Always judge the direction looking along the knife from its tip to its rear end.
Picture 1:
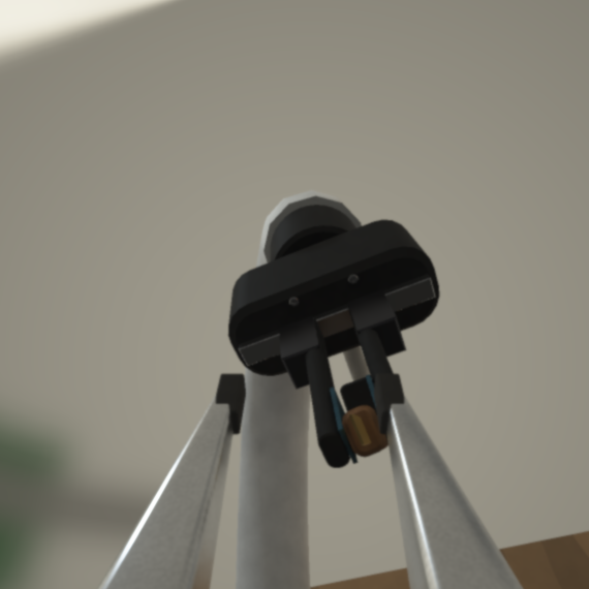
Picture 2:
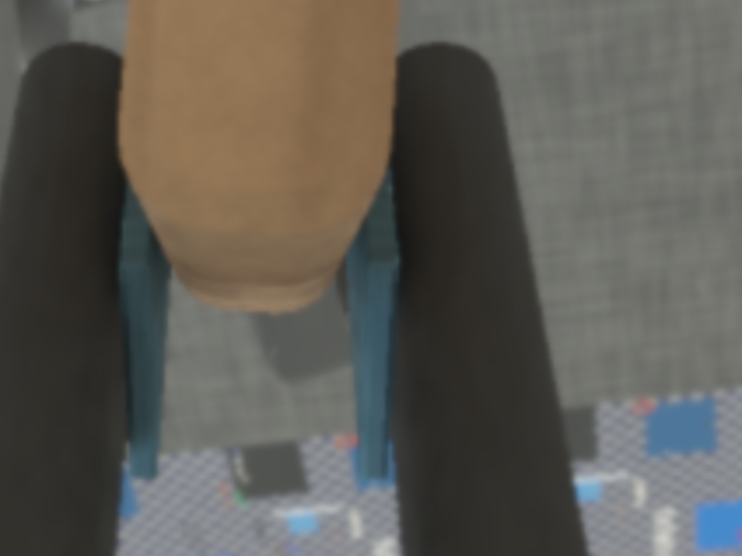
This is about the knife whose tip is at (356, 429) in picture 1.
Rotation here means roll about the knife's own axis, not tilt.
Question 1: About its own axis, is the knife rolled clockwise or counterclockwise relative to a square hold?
Counterclockwise
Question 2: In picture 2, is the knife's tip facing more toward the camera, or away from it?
Away
